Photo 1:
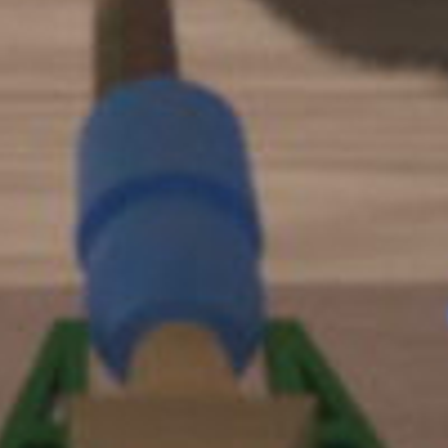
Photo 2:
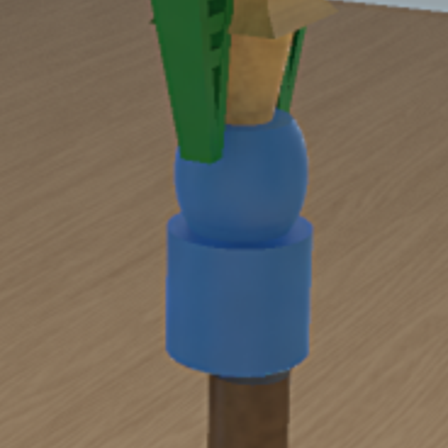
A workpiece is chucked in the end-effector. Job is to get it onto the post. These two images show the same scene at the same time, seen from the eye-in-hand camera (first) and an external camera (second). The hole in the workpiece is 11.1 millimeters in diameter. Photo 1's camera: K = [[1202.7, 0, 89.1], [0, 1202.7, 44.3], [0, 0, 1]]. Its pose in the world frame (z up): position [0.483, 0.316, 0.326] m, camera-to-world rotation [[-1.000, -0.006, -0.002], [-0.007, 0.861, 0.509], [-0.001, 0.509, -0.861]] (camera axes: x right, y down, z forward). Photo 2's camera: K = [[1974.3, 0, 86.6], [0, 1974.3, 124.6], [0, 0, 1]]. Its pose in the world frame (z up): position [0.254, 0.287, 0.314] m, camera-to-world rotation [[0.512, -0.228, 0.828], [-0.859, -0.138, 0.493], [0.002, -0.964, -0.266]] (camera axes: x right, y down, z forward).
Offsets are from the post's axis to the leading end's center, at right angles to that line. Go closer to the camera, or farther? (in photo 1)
Closer.
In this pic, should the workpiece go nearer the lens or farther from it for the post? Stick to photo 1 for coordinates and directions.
Nearer
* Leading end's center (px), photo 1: x=161, y=146
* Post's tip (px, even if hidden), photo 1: x=138, y=123
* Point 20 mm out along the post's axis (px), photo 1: x=145, y=236
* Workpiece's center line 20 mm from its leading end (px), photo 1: x=170, y=265
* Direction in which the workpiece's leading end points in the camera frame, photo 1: [0.00, -0.51, 0.86]
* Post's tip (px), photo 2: x=249, y=369
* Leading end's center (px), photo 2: x=236, y=350
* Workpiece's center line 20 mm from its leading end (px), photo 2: x=240, y=206
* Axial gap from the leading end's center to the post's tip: 3.4 mm
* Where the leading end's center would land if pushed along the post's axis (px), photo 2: x=236, y=374
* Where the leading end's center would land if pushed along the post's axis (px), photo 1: x=159, y=129
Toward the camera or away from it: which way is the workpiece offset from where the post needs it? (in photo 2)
Toward
